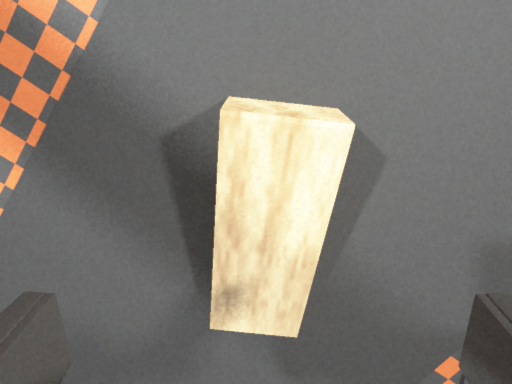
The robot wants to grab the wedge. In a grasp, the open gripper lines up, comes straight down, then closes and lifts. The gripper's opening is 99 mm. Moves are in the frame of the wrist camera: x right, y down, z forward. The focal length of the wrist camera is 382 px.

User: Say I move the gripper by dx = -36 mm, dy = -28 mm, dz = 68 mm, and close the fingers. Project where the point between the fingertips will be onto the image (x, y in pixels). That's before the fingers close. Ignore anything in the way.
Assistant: (175, 206)

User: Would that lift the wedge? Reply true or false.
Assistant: false

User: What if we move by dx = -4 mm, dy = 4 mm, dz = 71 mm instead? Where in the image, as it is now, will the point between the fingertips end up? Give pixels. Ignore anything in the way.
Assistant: (250, 278)

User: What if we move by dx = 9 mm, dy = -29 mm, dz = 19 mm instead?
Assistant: (293, 208)

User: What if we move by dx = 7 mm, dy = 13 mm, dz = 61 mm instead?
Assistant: (277, 308)

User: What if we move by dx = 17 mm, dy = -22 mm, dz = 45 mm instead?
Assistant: (308, 224)

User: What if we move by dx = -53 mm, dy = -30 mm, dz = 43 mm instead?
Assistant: (113, 202)

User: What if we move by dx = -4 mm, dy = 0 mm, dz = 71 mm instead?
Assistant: (250, 270)

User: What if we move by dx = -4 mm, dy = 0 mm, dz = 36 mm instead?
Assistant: (249, 291)

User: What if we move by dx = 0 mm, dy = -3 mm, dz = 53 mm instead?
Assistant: (260, 273)
